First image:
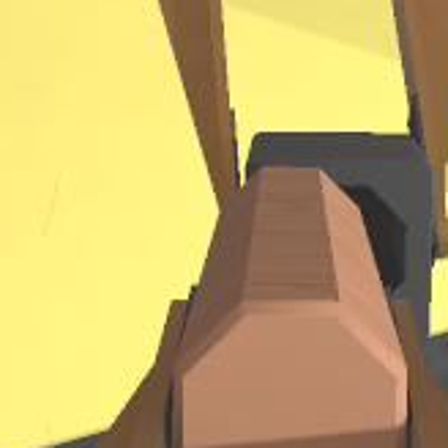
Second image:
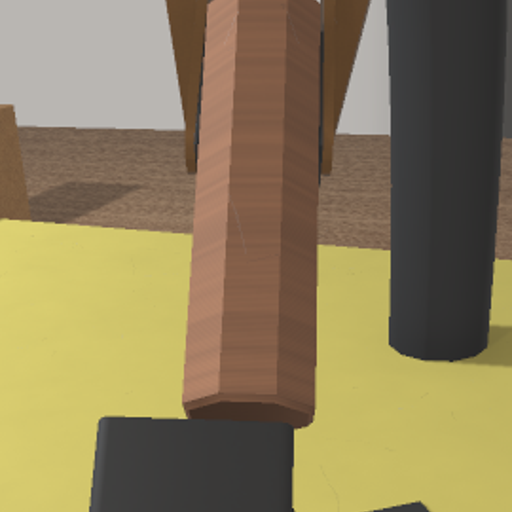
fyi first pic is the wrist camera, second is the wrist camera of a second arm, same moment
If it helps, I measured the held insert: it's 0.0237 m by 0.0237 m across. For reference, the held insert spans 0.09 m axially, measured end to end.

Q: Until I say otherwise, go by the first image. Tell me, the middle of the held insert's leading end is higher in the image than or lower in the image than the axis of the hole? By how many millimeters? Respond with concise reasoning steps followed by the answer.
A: Tip at (289, 233), hole at (338, 252)
Gap along the axis ≈ 3.9 mm
Pushed straight in, it lands at (289, 229)
Its miss has a component of 23.1 px toward the top of the picture
Scale that way ≈ 5.58 px/mm
Offset = 23.1 / 5.58 = 4.1 mm
Final answer: 4.1 mm higher

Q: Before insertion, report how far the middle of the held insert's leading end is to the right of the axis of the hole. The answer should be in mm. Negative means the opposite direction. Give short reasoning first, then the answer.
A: Tip at (289, 233), hole at (338, 252)
Gap along the axis ≈ 3.9 mm
Pushed straight in, it lands at (289, 229)
Its miss has a component of 48.5 px to the left
Scale that way ≈ 5.65 px/mm
Offset = 48.5 / 5.65 = 8.6 mm
Final answer: -8.6

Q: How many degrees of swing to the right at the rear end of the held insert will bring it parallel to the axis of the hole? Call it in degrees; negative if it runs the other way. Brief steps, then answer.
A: Tip at (289, 233)
50 mm back along its center line: (289, 311)
If it were straight, that would be at (288, 314)
The difference has a component of 1.5 px to the right
At about 7.51 px/mm, that's 1.5 / 7.51 = 0.2 mm
Its rear end leans asin(0.2 / 50) = 0° that way
Final answer: 0
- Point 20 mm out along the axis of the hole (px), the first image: (342, 280)
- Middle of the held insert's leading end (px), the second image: (248, 418)
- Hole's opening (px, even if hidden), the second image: (202, 443)
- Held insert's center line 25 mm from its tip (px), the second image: (253, 292)
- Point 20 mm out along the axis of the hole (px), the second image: (208, 342)
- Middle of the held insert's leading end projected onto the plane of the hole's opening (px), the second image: (247, 439)

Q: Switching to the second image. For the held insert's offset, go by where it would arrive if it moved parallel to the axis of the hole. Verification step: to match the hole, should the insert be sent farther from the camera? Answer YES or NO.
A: YES

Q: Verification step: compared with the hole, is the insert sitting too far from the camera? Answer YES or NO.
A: NO
